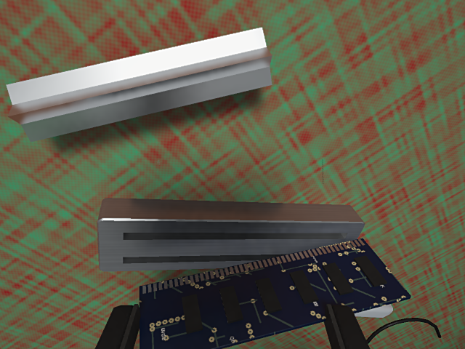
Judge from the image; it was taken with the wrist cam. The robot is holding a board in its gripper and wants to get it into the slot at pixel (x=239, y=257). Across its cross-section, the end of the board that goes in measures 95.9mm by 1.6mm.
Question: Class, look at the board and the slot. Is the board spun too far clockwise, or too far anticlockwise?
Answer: anticlockwise
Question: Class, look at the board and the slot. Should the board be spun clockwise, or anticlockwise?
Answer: clockwise
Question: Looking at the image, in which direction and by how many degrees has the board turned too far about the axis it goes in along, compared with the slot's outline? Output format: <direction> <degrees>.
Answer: counterclockwise 12.2
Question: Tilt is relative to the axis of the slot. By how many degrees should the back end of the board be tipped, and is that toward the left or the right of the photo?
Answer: 3.1°, toward the left.
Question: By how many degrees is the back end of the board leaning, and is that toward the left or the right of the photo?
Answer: 3.1°, toward the right.
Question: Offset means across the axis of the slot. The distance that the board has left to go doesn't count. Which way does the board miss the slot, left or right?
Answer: right
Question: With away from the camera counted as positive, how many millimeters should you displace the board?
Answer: 5 mm
